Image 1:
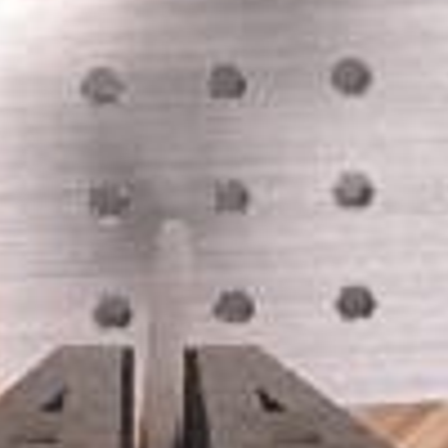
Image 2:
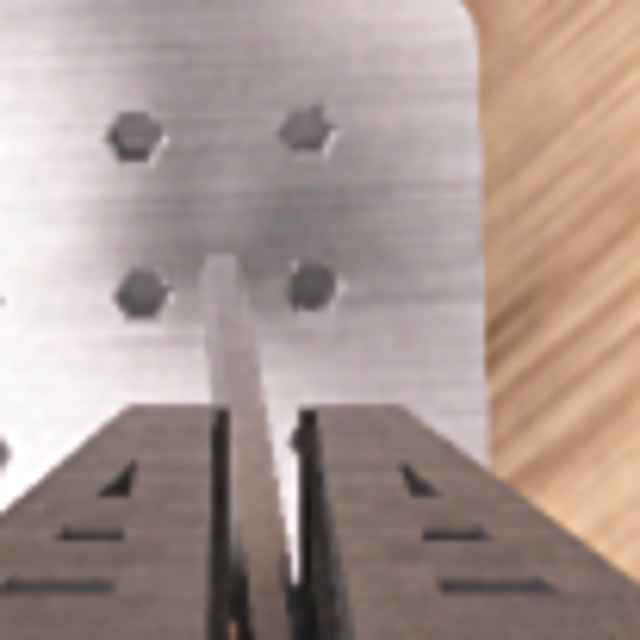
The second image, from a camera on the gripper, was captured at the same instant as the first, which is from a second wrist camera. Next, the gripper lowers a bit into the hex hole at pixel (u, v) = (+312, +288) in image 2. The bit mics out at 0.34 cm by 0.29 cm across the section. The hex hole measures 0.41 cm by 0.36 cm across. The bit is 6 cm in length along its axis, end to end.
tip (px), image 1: [174, 231]
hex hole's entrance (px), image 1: [107, 202]
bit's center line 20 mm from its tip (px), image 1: [170, 301]
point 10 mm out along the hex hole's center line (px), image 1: [105, 232]
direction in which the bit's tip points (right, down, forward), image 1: [0.05, -0.15, 0.99]
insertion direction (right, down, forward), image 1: [0.00, -0.15, 0.99]
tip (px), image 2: [221, 272]
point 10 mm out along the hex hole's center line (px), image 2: [318, 334]
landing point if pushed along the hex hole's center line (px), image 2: [221, 260]
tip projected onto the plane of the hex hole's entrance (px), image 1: [173, 223]
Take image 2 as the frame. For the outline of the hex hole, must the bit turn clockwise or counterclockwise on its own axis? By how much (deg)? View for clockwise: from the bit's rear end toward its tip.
Unclear from this view: somewhere between 2° clockwise and 32° counterclockwise. A closer look or another angle would help.
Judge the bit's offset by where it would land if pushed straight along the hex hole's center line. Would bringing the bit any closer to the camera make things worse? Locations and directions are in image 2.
Yes
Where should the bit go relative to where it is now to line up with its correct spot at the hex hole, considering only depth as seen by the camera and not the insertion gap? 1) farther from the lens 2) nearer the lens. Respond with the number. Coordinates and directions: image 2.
1
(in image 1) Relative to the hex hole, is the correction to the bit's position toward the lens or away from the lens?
Toward the lens
